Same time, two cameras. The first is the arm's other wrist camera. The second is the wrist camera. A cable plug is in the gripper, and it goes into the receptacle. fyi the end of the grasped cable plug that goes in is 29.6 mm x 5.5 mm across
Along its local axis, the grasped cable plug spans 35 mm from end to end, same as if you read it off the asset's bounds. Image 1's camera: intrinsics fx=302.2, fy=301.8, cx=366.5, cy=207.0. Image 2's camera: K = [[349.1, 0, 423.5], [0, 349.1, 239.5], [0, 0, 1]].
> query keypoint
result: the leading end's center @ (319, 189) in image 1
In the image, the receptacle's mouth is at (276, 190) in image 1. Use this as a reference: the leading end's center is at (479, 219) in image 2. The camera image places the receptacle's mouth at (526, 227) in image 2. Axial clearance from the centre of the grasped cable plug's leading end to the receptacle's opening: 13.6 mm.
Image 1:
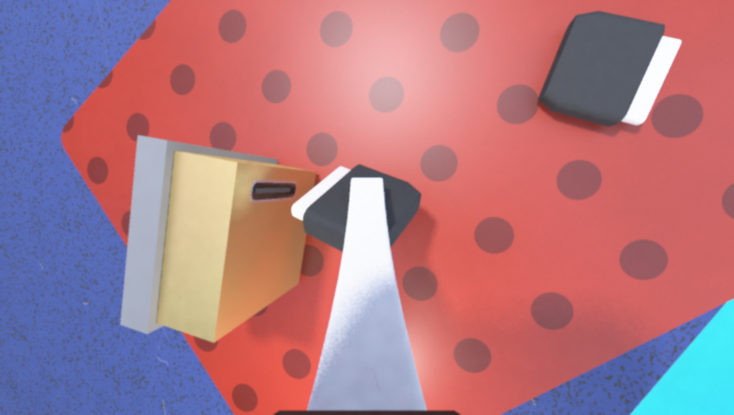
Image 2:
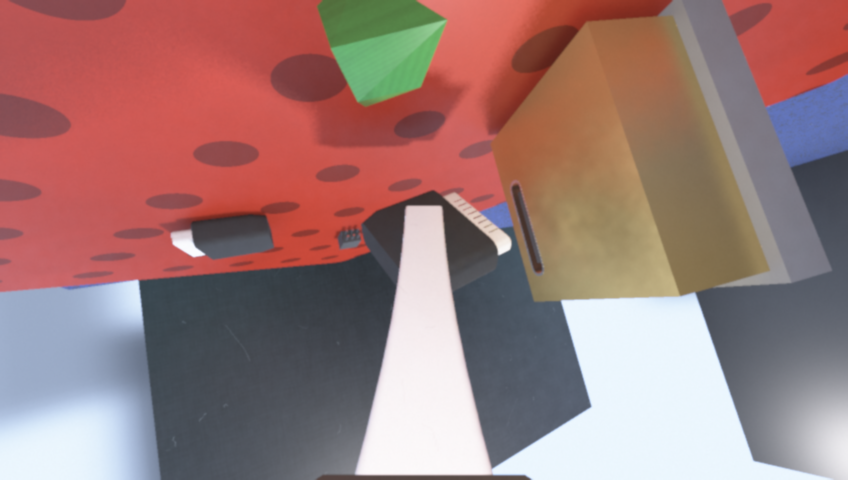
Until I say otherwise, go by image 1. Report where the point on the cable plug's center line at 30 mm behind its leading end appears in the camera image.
(389, 220)
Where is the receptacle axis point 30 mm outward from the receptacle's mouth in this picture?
(354, 206)
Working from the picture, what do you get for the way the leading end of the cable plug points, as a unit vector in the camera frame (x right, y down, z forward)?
[-0.84, -0.37, 0.40]
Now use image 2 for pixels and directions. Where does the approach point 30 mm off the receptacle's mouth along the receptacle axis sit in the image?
(437, 246)
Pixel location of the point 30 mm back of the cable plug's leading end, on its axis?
(398, 254)
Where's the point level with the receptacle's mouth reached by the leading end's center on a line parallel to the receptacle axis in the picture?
(517, 211)
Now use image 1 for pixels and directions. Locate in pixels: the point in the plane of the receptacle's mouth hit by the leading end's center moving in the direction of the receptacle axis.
(286, 182)
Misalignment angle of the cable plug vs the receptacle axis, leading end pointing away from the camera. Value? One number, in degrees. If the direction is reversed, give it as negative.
12
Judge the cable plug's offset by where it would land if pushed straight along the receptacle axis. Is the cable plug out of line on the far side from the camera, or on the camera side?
On the far side from the camera, 6 mm.
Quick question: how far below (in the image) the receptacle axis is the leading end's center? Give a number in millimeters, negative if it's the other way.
-4
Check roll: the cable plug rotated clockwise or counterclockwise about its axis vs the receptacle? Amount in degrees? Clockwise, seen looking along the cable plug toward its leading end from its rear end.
counterclockwise, 38°
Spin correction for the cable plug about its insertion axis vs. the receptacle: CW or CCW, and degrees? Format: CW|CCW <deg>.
CW 38
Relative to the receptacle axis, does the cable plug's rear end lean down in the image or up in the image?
down
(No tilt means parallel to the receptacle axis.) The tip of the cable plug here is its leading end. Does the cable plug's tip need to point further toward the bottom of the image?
Yes
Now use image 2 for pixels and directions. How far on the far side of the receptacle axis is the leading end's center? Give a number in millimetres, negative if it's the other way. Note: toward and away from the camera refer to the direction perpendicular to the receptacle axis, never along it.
4
